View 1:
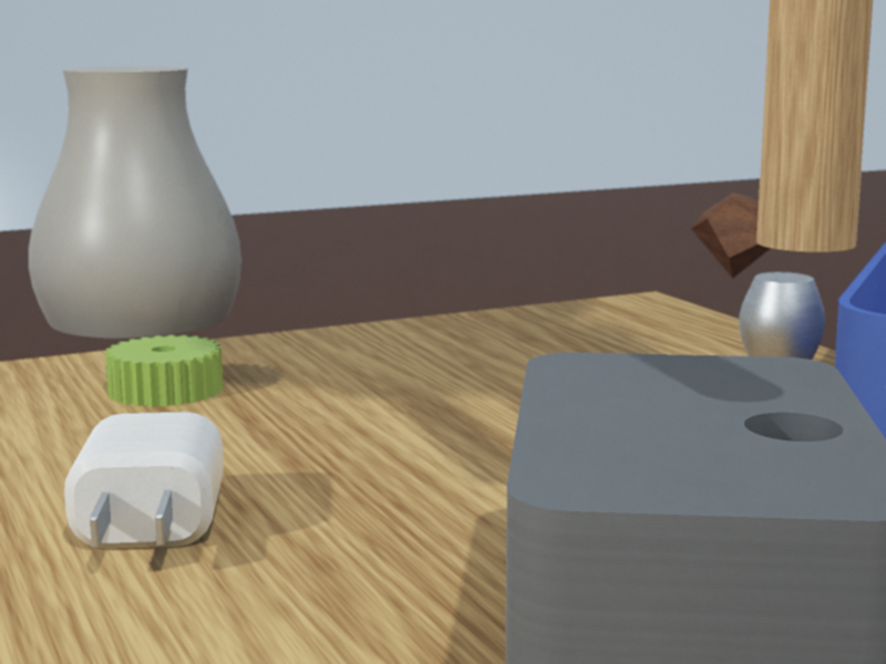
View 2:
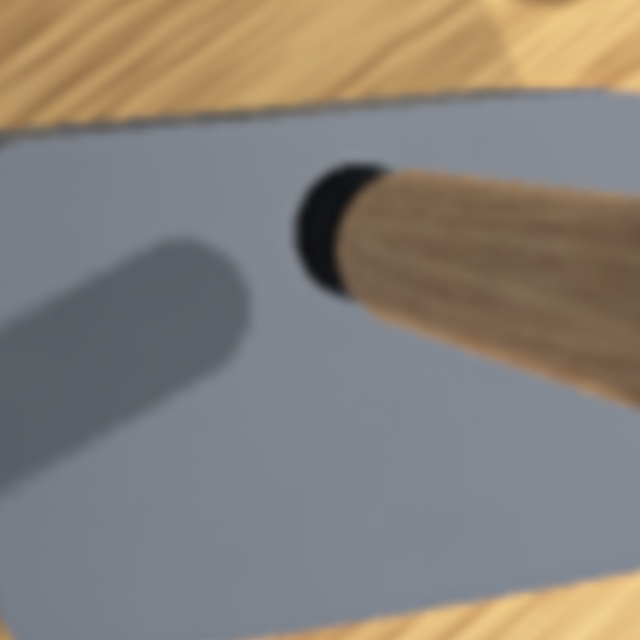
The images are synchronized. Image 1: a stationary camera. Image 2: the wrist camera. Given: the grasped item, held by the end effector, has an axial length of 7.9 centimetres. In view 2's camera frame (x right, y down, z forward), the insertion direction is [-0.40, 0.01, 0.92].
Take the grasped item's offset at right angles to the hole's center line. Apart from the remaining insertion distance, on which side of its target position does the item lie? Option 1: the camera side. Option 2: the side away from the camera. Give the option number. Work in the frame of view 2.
1
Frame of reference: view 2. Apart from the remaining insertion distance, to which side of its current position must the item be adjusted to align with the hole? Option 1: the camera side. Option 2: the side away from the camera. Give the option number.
2
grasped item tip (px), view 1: (805, 243)
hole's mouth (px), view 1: (793, 426)
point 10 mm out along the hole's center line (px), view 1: (796, 367)
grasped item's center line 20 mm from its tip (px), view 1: (813, 118)
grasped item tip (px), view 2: (414, 248)
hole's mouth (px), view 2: (360, 232)
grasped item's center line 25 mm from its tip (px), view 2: (505, 269)
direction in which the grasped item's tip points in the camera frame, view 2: [-0.40, 0.01, 0.92]
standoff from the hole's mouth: 29.9 mm
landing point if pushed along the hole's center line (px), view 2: (328, 227)
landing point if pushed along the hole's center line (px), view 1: (795, 420)
